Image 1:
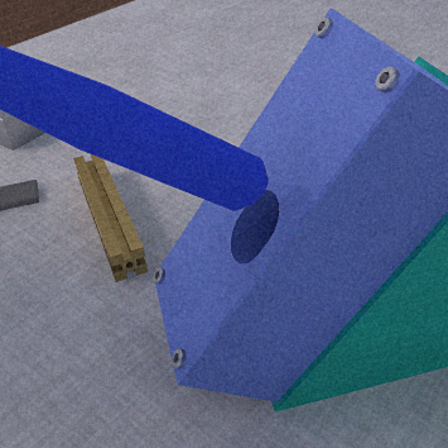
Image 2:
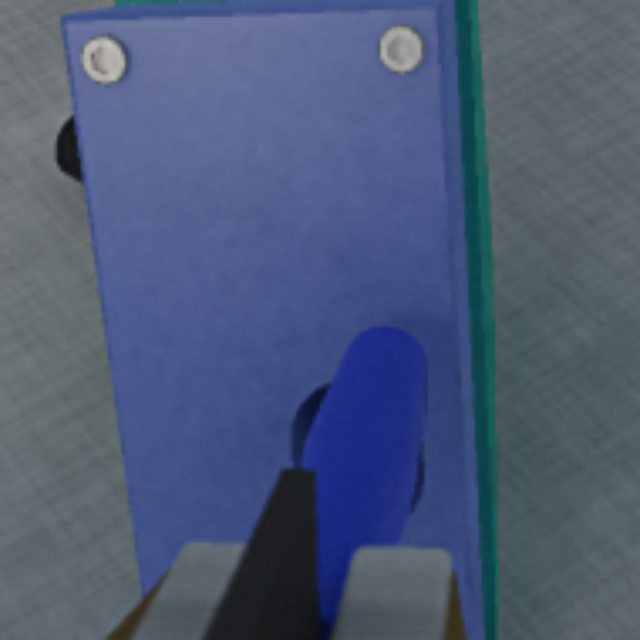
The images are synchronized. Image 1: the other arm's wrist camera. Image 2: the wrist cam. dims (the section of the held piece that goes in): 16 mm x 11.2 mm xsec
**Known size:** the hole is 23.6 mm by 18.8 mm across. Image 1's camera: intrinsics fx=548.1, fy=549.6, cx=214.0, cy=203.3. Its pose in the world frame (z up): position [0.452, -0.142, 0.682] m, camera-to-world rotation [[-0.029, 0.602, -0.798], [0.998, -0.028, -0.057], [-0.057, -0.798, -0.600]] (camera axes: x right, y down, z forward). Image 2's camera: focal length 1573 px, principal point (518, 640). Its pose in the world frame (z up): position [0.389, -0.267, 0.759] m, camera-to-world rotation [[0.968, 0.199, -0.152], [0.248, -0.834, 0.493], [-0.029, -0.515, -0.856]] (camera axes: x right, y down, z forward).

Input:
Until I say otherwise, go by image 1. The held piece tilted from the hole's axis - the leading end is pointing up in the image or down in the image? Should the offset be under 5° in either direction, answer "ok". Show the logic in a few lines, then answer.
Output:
Leading end at (256, 189)
50 mm back along its center line: (81, 112)
If it were straight, that would be at (78, 117)
The difference has a component of 5.2 px up in the image
At about 4.55 px/mm, that's 5.2 / 4.55 = 1.1 mm
Its rear end leans asin(1.1 / 50) = 1° that way, so its leading end points down in the image
Answer: ok
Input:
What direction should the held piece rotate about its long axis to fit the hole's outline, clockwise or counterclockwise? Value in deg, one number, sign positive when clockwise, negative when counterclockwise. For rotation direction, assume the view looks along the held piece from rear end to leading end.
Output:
-3
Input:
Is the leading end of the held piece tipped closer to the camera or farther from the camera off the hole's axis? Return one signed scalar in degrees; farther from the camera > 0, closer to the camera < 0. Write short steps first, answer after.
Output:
If it were straight, the held piece would be seen about 58° from end-on
It's seen about 57° from end-on
Its rear end leans 58 - 57 = 1° closer to the camera, so its leading end points farther from the camera
Answer: 1
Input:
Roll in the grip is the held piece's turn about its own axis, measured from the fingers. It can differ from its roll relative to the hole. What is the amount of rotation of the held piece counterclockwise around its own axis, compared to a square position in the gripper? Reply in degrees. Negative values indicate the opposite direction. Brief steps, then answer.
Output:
Across its leading end, its midline runs from (246, 202) to (267, 175)
Square in the fingers, that would run from (246, 202) to (267, 175)
So it's rolled about 0°
Answer: 0
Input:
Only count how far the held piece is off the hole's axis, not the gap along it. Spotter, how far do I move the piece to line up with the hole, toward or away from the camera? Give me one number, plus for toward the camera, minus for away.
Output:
-11.6 mm
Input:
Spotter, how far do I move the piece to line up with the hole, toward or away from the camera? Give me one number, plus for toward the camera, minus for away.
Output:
-11.6 mm
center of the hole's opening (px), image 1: (253, 226)
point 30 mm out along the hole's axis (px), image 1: (164, 194)
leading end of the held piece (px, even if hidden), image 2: (387, 380)
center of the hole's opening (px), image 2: (357, 459)
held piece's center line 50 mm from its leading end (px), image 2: (355, 487)
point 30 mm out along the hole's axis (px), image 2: (335, 530)
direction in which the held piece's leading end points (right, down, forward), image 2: [-0.01, -0.37, 0.93]
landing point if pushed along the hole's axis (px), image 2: (393, 360)
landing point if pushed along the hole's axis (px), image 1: (288, 201)
